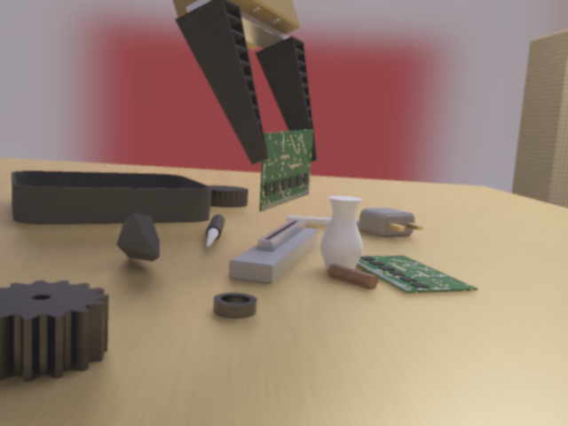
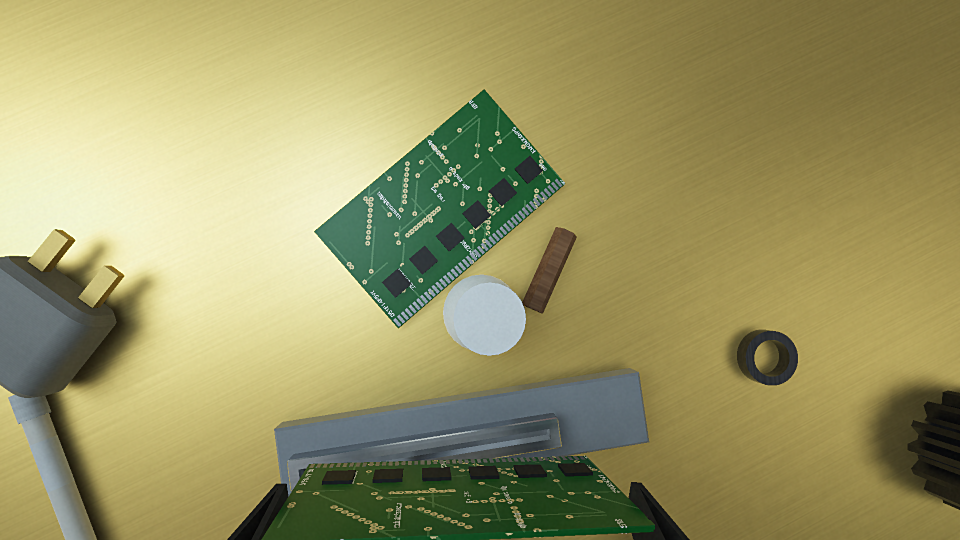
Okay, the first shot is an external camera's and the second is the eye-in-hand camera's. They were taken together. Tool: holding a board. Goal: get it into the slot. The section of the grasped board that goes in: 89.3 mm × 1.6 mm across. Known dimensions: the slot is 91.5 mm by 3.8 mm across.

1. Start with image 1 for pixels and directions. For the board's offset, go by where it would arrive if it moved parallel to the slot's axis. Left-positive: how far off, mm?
-1 mm
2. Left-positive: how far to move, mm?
1 mm
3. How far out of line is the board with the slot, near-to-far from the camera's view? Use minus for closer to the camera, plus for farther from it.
-10 mm
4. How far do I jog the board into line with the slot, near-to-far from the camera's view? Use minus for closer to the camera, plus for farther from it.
+10 mm
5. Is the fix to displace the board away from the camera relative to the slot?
Yes
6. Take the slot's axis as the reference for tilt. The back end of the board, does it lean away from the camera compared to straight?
No
